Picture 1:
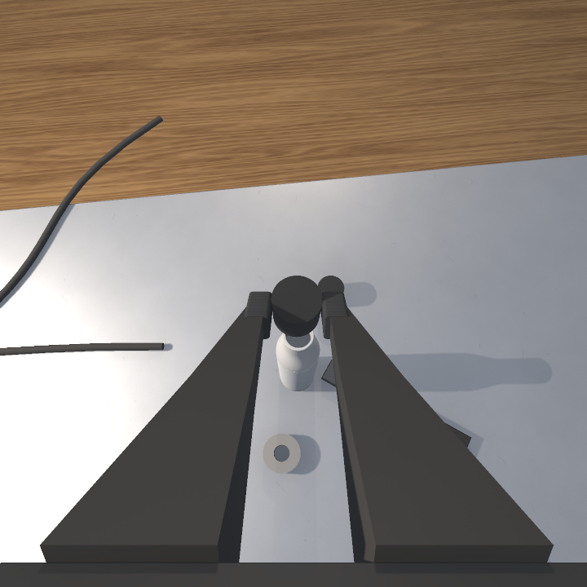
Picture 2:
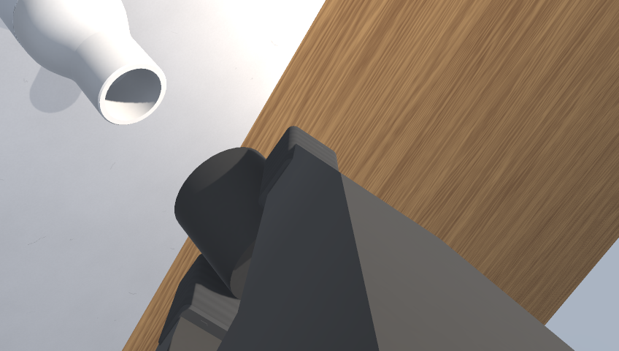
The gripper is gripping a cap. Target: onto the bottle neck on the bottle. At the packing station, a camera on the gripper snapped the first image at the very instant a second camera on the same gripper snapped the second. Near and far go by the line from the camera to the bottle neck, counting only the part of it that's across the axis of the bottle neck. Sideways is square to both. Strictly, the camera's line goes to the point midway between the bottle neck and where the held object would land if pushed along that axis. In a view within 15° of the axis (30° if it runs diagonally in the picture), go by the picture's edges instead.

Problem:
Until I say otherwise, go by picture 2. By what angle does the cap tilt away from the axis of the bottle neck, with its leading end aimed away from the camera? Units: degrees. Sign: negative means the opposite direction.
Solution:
-1
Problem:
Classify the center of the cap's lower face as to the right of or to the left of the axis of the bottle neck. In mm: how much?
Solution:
right, 1.1 mm
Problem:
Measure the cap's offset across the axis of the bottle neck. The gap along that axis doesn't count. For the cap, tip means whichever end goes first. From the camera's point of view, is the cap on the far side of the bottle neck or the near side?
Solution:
The near side
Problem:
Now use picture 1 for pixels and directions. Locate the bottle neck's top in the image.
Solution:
(298, 335)
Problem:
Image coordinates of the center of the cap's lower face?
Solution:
(296, 314)
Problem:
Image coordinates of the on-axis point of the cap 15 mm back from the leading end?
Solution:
(296, 303)
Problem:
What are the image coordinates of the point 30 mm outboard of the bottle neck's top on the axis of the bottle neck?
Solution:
(299, 317)
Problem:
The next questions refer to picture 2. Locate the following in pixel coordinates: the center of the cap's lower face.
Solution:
(221, 189)
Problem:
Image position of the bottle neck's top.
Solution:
(133, 95)
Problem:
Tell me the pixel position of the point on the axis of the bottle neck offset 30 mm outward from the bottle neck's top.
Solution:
(203, 178)
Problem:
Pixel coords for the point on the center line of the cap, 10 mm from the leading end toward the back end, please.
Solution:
(249, 222)
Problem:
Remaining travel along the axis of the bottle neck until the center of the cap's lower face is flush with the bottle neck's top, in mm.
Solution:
35.2 mm
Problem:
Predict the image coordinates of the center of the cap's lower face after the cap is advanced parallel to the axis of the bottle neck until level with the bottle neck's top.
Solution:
(136, 90)
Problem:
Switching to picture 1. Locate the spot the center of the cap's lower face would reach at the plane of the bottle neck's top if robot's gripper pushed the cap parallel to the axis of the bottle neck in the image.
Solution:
(295, 335)
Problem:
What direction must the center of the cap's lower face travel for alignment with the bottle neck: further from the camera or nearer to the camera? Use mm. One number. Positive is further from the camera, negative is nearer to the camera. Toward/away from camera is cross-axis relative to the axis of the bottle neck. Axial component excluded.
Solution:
+0.1
